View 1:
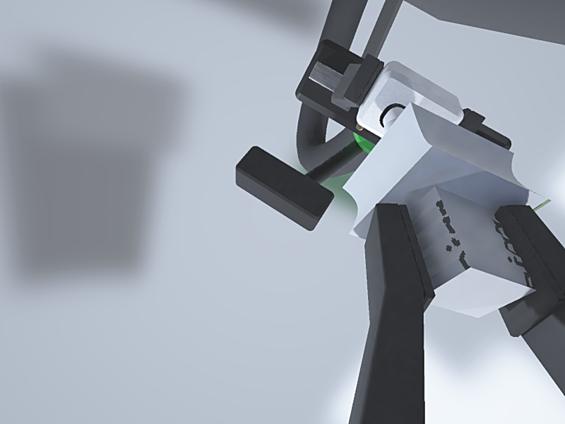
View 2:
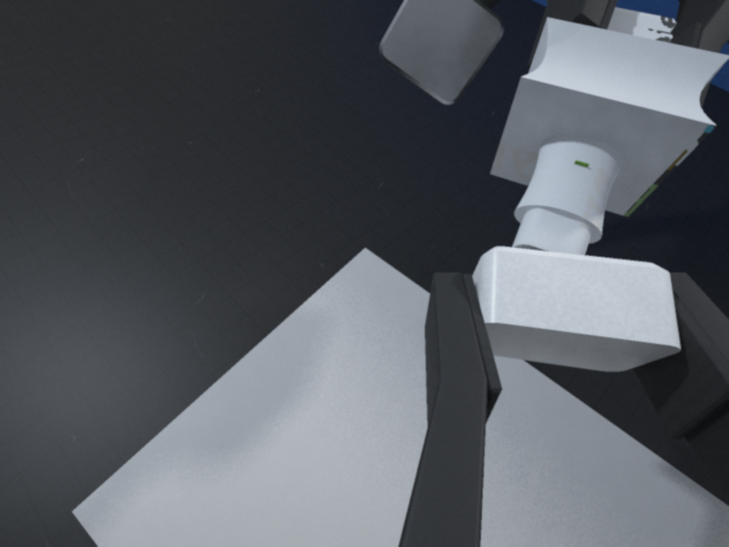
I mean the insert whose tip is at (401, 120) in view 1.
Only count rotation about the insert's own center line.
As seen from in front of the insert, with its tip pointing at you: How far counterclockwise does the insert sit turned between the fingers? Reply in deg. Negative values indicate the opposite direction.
+25.1
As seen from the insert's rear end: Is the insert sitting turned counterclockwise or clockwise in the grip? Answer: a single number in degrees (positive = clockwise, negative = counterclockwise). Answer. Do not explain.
+25.1
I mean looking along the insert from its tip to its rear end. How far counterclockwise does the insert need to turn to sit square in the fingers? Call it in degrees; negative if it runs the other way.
-25.1
